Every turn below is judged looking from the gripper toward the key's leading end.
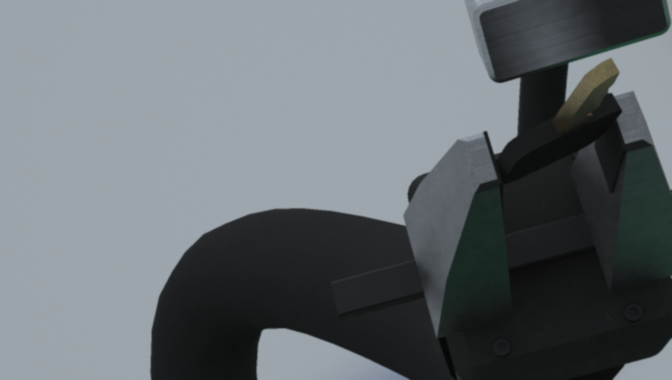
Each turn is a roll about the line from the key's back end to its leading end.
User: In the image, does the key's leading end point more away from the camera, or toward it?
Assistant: toward
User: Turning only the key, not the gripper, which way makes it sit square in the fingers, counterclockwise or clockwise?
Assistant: counterclockwise
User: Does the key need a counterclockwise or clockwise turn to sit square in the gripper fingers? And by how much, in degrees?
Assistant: counterclockwise, 12°
